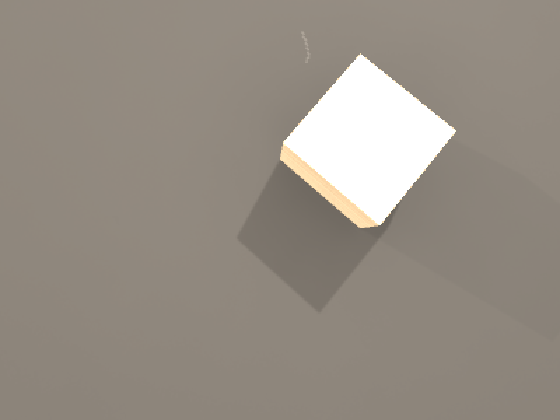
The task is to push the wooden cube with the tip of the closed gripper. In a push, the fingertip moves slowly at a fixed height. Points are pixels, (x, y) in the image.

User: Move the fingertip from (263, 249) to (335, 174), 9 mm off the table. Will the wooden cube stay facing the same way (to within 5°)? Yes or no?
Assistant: Yes
